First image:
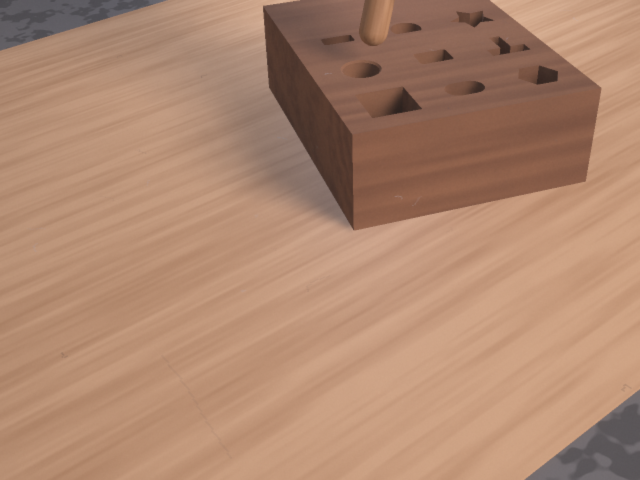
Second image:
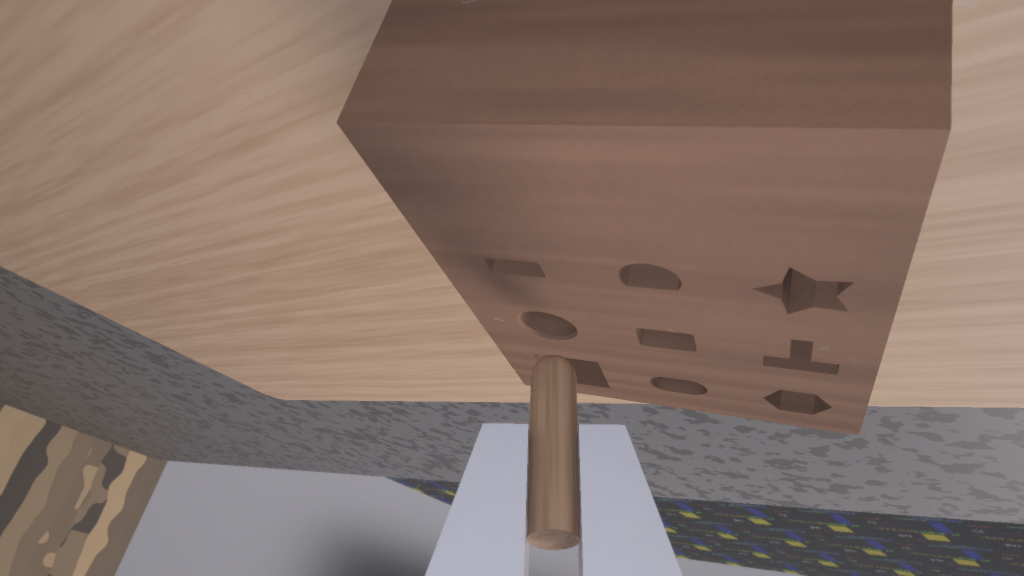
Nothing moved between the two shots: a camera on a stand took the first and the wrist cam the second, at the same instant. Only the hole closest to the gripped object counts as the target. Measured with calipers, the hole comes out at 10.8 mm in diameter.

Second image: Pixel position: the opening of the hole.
(547, 326)
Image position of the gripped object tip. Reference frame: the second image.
(553, 359)
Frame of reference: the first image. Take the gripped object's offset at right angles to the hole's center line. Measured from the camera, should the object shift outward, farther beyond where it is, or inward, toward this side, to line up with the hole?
Inward
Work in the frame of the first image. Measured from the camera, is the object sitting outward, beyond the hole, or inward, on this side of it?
Outward
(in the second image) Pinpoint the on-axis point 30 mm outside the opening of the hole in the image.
(506, 480)
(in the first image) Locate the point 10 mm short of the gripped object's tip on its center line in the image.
(377, 10)
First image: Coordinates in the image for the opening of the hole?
(361, 68)
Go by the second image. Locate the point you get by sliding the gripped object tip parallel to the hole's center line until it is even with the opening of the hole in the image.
(561, 327)
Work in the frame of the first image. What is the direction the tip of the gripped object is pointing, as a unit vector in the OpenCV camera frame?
[-0.18, 0.91, 0.36]
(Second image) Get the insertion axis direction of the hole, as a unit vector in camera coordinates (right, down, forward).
[0.26, -0.87, 0.42]
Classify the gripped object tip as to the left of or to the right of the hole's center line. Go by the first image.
right
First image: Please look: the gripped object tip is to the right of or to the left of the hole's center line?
right
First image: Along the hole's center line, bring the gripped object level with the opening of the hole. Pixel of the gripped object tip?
(370, 66)
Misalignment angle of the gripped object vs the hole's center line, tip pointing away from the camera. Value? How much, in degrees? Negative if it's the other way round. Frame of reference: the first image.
-15
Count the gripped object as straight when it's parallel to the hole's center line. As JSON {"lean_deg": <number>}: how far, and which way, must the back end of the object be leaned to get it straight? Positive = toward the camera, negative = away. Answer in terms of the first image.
{"lean_deg": 15}
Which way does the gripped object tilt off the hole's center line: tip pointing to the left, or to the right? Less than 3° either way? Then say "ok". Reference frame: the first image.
left
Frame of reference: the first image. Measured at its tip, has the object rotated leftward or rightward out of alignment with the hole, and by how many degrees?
Leftward, 12°
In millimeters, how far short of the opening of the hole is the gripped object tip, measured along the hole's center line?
7 mm
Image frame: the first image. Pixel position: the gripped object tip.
(370, 45)
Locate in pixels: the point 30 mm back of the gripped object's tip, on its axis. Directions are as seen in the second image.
(553, 514)
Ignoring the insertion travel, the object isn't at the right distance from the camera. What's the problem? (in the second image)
It's too close to the camera.
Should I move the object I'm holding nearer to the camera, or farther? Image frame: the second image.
I should move it farther.
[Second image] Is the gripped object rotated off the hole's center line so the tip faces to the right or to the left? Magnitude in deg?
left, 12°
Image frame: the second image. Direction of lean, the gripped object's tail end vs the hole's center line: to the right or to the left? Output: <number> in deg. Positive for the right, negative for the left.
12
